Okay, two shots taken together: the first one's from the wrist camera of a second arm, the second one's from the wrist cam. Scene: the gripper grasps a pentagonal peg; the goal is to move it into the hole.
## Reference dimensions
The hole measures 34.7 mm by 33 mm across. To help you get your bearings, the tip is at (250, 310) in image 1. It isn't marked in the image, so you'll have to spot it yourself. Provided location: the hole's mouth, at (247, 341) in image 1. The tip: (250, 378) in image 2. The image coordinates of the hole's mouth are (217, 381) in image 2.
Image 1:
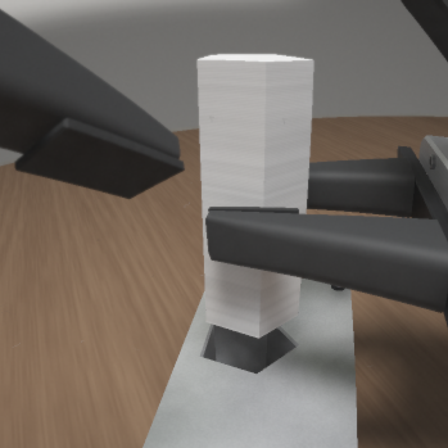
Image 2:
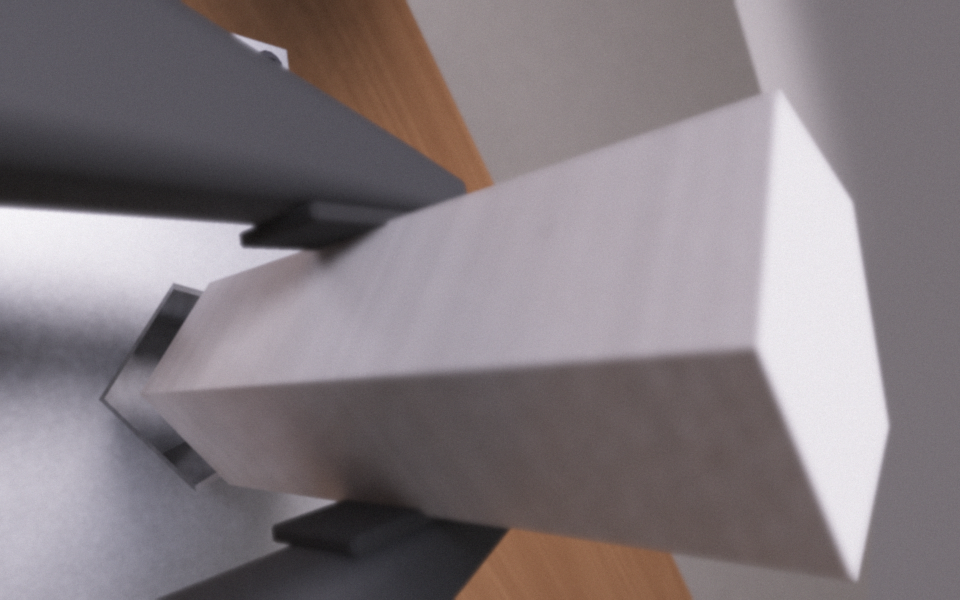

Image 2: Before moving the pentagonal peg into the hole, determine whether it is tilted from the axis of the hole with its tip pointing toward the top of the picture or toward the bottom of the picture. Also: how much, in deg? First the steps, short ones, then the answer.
Tip at (250, 378)
50 mm back along its center line: (468, 357)
If it were straight, that would be at (476, 352)
The difference has a component of 4.1 px toward the bottom of the picture
At about 8.92 px/mm, that's 4.1 / 8.92 = 0.5 mm
Its tail end leans asin(0.5 / 50) = 1° that way, so its tip points toward the top of the picture
Final answer: up, 1°
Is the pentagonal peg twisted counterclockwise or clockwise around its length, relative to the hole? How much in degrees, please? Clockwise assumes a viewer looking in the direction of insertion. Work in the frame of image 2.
clockwise, 1°
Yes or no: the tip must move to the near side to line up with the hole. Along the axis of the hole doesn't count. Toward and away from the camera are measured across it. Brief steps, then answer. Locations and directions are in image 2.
Image 2: tip at (250, 378), hole at (217, 381)
Image 1: tip at (250, 310), hole at (247, 341)
Let g be the gap along the axis, d the offset away from image 2's camera, and s the offset downward in image 2
s ≈ 0.1 mm
In image 2 it looks 5.0 mm out along the axis: 0.44 g + 0.9 d = 5.0
In image 1 it looks 10.8 mm out along the axis: 0.8 g + 0.11 d + 0.59 s = 10.8
Solving: g = 13.6 mm, d = -1.1 mm
Final answer: no
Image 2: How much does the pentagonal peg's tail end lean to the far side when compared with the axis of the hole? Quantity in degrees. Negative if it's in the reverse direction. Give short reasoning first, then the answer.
Tip at (250, 378)
50 mm back along its center line: (468, 357)
If it were straight, that would be at (476, 352)
The difference has a component of 8.5 px to the near side
At about 5.87 px/mm, that's 8.5 / 5.87 = 1.4 mm
Its tail end leans asin(1.4 / 50) = 2° that way, so its tip points to the far side
Final answer: -2
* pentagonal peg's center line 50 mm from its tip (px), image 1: (252, 174)
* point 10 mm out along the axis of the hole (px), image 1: (247, 318)
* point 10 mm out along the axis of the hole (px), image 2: (245, 378)
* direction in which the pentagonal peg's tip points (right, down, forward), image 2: [-0.74, 0.13, 0.66]
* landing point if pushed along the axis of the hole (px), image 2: (211, 382)
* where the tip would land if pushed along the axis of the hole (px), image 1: (250, 341)
